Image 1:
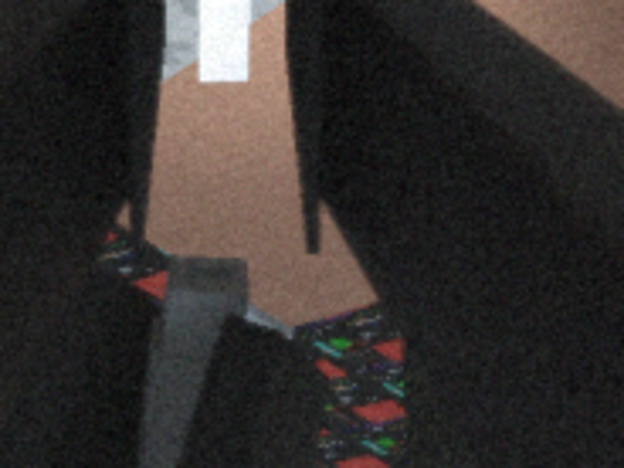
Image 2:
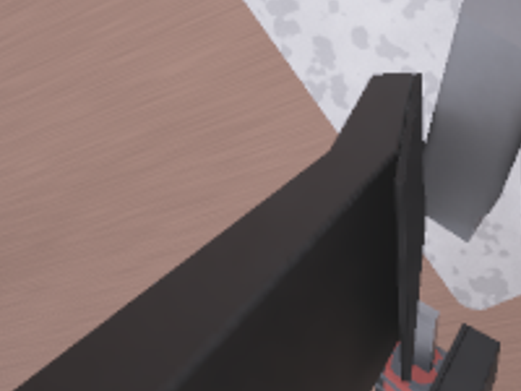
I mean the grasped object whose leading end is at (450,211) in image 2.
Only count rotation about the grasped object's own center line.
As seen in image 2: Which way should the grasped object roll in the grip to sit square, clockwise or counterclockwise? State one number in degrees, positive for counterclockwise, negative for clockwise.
+31
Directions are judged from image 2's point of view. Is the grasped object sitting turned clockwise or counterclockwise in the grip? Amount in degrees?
Clockwise, 31 deg
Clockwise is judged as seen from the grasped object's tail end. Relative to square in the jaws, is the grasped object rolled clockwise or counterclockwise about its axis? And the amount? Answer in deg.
Clockwise, 31 deg
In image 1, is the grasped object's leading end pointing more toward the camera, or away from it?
Toward
